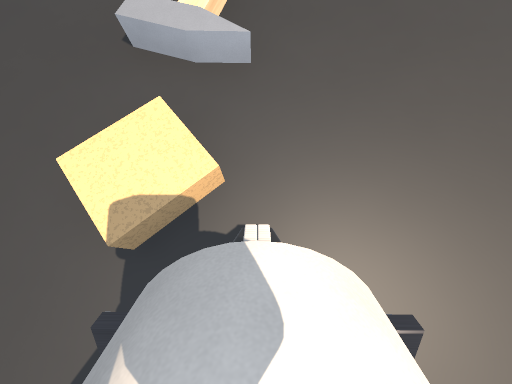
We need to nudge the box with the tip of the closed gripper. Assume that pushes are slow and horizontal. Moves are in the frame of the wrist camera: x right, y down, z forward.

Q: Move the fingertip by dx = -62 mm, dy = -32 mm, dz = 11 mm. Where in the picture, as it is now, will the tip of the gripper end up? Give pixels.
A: (153, 176)

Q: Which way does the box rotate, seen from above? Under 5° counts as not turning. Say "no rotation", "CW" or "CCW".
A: no rotation
